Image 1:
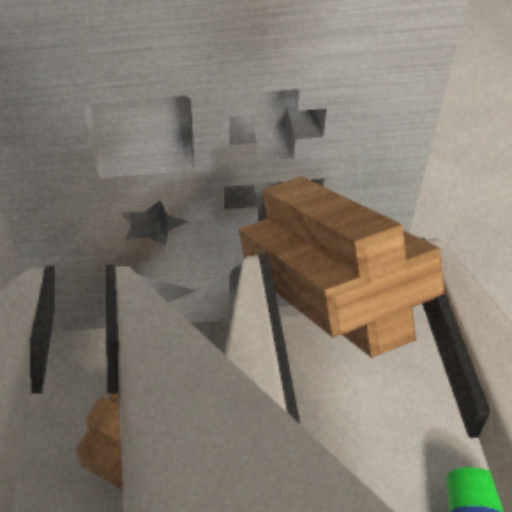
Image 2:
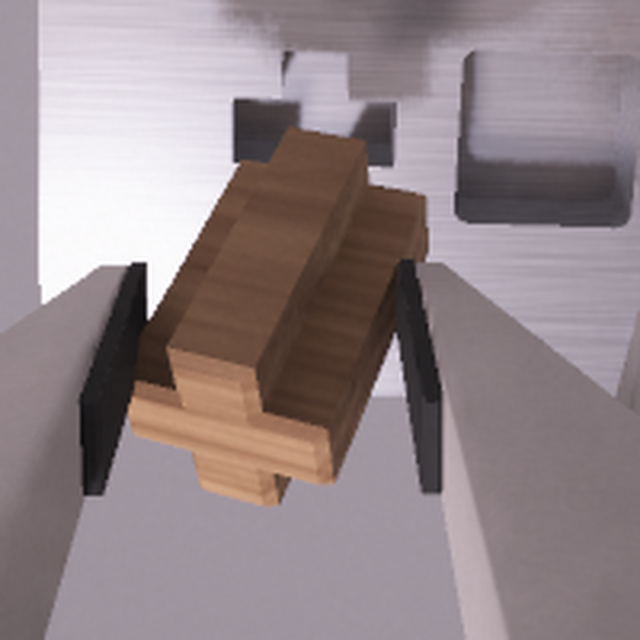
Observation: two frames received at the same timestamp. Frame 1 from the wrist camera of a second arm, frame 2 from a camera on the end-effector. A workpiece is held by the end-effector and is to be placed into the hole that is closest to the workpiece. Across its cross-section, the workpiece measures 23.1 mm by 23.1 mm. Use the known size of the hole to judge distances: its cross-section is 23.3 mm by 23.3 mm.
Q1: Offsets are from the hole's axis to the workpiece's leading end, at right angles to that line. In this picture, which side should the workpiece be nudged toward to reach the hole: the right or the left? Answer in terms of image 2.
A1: It should be nudged toward the left.
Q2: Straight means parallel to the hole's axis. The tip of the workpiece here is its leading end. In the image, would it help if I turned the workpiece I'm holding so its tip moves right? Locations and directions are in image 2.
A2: No
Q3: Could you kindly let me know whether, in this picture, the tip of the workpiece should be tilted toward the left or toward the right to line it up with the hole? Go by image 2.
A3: The tip should be tilted toward the left.
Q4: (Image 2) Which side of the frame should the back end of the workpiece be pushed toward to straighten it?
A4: Right
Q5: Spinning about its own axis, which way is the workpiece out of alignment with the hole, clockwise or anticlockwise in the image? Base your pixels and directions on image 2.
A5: It's out anticlockwise.
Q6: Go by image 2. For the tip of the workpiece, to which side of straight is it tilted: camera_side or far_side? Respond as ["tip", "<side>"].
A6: ["tip", "camera_side"]
